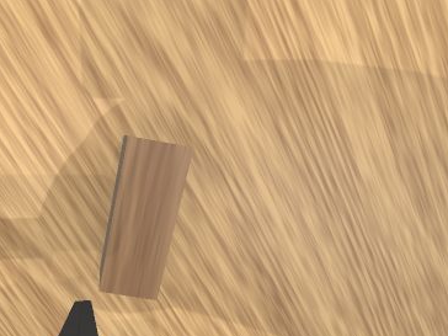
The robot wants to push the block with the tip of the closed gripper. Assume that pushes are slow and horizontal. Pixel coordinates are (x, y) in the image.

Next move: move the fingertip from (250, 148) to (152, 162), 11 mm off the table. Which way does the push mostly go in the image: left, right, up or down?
left

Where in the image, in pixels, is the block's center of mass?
(139, 215)

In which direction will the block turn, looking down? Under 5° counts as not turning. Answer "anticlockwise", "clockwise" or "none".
anticlockwise
